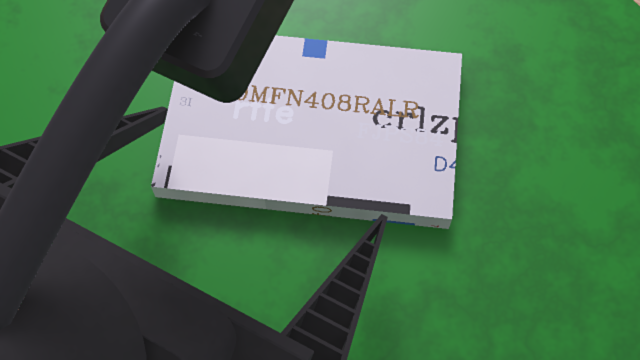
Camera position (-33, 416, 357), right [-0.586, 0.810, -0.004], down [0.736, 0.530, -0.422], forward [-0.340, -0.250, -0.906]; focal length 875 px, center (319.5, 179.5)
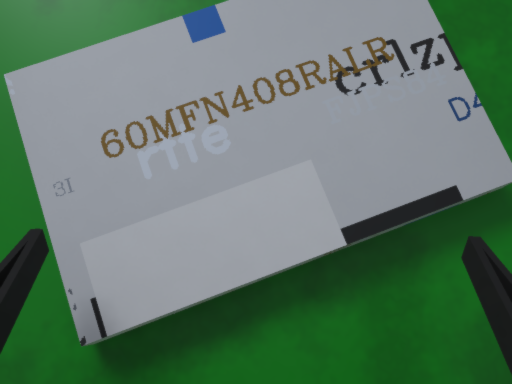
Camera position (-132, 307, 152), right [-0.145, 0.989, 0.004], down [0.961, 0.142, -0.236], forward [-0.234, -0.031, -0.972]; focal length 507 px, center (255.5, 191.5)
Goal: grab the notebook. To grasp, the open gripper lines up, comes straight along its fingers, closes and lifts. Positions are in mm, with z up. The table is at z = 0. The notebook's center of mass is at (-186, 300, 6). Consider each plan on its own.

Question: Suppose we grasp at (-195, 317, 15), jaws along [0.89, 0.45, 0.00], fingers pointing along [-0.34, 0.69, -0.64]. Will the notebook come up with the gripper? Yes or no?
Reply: No

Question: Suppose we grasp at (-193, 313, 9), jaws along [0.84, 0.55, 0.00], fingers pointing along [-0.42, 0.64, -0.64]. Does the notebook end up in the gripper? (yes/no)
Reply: yes

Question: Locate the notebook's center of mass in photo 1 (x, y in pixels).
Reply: (312, 123)

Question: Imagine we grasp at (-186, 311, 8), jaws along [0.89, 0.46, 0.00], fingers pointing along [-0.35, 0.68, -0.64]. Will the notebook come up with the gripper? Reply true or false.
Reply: true

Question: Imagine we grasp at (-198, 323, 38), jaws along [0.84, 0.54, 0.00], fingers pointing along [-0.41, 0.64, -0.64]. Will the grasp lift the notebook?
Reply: No

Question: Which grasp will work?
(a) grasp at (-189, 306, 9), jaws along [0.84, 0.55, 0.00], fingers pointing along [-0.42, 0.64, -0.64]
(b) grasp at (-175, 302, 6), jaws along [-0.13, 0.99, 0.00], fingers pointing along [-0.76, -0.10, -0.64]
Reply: (a)

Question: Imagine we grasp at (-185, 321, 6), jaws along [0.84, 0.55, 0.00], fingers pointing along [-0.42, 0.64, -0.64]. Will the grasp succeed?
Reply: No.

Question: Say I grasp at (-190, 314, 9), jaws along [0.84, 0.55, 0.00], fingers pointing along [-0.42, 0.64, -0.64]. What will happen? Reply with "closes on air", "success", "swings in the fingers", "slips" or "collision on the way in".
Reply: success
